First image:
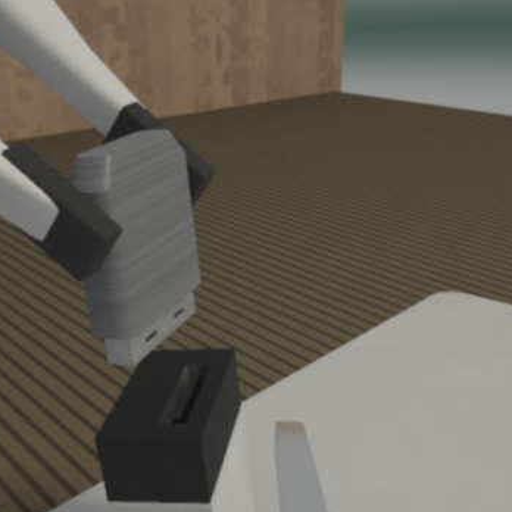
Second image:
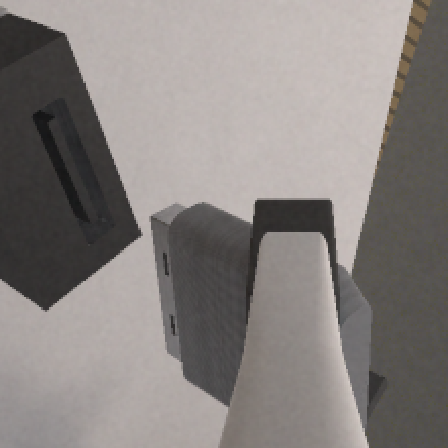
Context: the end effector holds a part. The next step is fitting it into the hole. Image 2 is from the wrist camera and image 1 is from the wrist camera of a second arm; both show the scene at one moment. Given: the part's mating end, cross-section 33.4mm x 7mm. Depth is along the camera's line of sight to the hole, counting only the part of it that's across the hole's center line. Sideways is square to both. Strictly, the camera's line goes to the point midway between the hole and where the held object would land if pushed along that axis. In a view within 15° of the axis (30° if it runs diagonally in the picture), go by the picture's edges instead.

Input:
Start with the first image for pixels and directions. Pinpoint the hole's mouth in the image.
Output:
[186, 391]
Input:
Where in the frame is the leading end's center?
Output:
[154, 336]
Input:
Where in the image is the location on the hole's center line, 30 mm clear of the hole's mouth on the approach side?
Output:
[171, 289]
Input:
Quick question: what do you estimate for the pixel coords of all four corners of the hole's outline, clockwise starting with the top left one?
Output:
[186, 364], [211, 364], [186, 423], [157, 423]
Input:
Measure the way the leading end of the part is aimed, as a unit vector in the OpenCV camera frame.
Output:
[0.10, 0.89, 0.44]
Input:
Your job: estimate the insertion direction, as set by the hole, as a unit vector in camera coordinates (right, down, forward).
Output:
[0.10, 0.88, 0.46]
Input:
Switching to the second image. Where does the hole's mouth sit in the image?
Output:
[76, 175]
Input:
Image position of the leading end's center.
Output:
[171, 280]
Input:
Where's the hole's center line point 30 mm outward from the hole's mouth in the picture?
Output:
[174, 226]
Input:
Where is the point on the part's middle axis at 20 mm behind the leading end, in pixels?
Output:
[241, 321]
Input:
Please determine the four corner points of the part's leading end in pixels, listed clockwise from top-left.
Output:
[148, 215], [176, 201], [191, 337], [166, 353]
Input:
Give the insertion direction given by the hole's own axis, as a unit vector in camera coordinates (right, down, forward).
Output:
[-0.75, -0.35, 0.56]
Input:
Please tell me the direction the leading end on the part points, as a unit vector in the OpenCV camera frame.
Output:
[-0.75, -0.33, 0.57]
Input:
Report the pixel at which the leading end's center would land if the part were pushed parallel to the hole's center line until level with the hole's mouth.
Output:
[97, 237]
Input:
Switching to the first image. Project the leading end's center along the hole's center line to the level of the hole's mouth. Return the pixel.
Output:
[168, 422]
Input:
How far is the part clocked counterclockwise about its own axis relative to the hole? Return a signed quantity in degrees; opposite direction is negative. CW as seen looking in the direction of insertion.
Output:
-13
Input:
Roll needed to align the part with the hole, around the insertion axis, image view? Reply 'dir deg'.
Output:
ccw 13
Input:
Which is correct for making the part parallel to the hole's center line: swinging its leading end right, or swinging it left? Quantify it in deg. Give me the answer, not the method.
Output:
0°
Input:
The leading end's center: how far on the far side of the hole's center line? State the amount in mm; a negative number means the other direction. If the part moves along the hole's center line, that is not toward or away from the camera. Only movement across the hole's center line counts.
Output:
-15.6
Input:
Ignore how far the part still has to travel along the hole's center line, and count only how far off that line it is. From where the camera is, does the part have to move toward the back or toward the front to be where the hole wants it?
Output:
back
